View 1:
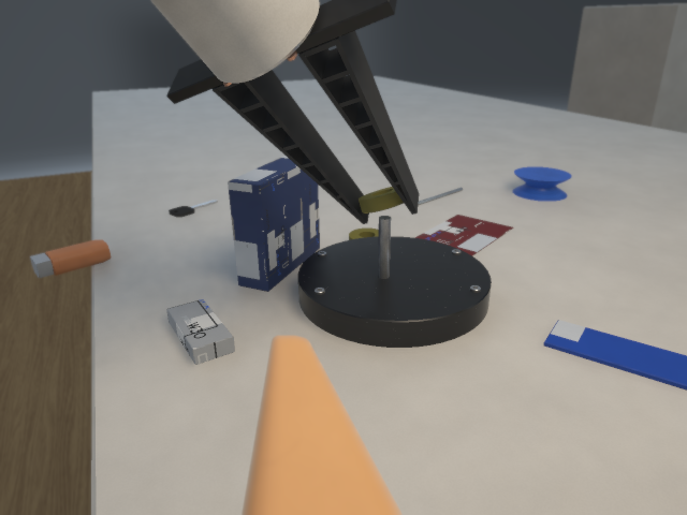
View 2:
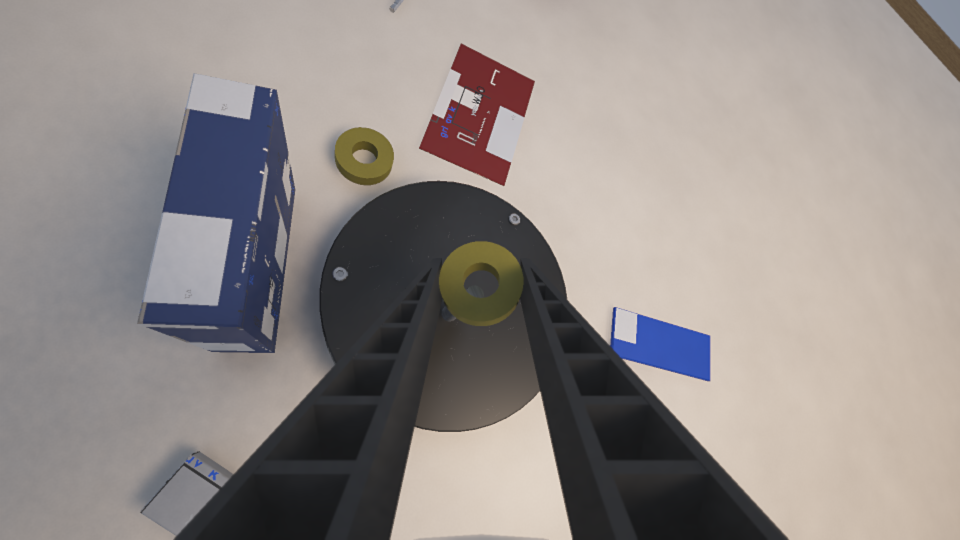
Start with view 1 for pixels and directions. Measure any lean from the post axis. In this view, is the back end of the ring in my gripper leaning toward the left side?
Yes
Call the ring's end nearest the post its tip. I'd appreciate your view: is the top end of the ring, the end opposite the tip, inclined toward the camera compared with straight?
No
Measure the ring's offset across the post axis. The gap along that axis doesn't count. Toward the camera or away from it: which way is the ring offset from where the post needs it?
Away
